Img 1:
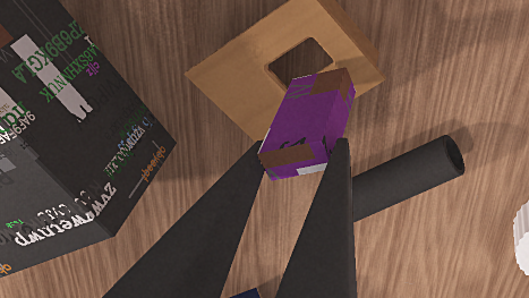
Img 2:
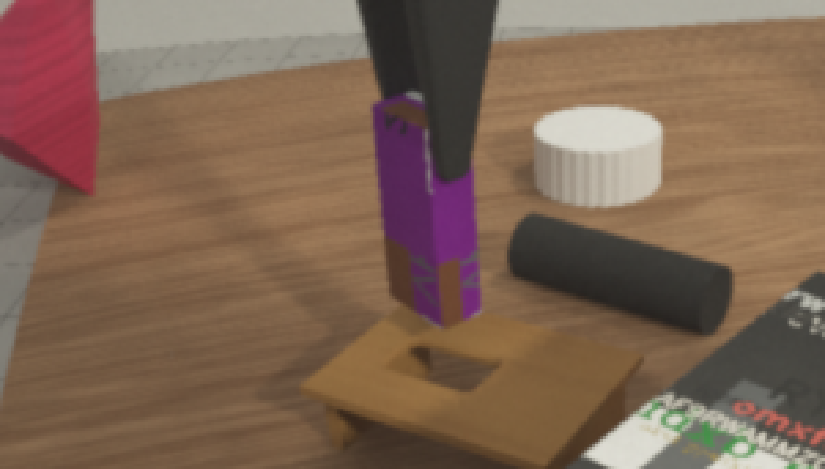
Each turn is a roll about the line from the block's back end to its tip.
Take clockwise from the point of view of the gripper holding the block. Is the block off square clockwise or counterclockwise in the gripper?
Counterclockwise
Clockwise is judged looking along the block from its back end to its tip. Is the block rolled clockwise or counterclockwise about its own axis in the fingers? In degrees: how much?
Counterclockwise, 12°
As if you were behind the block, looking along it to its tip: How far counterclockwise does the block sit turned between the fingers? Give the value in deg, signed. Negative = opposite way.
12
